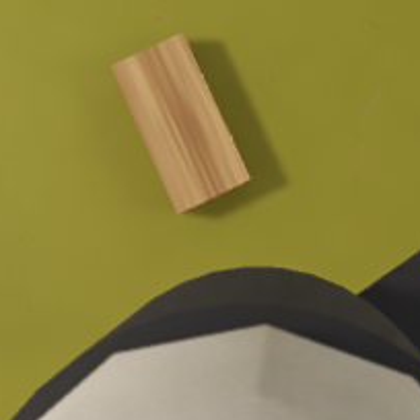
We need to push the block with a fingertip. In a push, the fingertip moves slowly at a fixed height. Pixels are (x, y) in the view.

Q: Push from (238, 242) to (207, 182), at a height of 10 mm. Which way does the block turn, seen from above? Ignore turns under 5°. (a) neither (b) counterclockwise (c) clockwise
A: a
